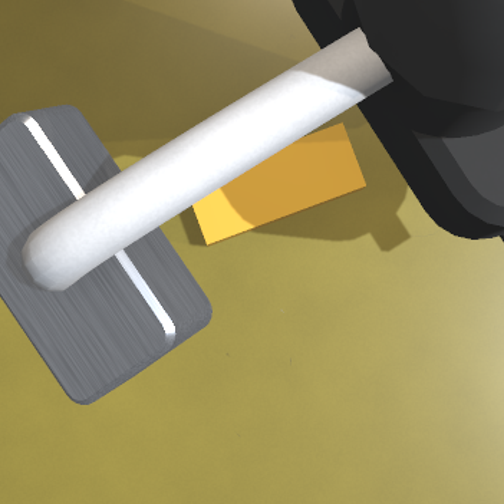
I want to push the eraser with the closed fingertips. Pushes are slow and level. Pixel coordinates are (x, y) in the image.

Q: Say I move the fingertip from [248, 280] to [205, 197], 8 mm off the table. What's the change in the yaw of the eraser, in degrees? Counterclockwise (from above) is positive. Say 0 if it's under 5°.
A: -36

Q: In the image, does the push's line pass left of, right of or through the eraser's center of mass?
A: Left of it
